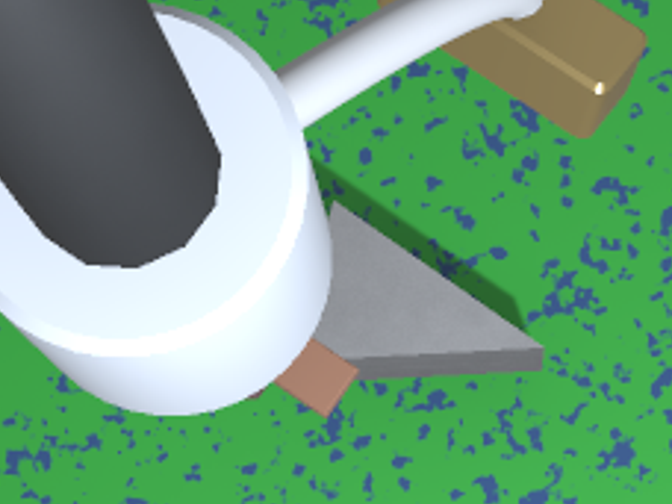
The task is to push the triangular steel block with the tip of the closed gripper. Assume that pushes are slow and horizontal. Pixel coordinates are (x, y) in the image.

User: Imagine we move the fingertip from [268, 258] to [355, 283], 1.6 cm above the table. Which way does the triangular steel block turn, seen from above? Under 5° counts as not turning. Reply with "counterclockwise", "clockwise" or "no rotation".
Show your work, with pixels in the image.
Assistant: In the image, it goes mostly right.
The center of mass is at [390, 315].
The push's line passes above the center of mass.
Pushing right, above the center of mass, turns it clockwise.
Answer: clockwise
